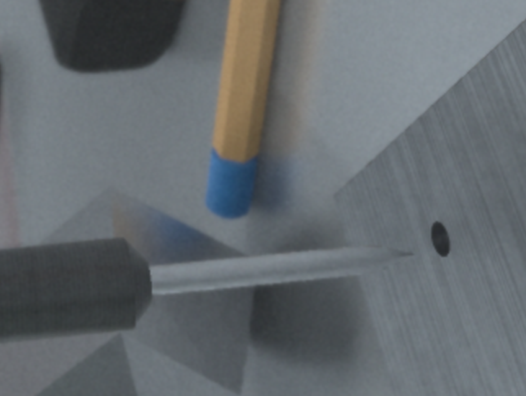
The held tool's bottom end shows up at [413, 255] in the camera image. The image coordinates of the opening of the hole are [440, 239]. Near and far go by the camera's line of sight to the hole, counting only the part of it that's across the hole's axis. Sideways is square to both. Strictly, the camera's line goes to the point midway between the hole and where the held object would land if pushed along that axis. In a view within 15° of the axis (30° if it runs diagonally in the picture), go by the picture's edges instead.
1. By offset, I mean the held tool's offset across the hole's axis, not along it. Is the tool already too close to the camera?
No
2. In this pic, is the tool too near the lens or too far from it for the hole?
Too far
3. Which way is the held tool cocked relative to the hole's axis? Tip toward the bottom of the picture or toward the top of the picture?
Down
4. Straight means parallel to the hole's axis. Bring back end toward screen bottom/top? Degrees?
Toward screen bottom, 2.1°
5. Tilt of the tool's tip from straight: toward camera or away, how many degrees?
Toward, 7.9°
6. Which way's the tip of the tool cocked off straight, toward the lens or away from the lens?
Toward
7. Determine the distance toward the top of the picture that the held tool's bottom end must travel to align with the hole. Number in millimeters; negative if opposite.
1.1
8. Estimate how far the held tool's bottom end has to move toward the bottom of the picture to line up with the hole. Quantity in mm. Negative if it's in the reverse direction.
-1.1
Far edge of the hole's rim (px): [431, 240]
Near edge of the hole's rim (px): [449, 237]
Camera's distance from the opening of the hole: 13.8 cm
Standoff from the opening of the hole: 1.8 mm
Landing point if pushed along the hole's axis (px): [429, 252]
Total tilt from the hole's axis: 8.2 deg
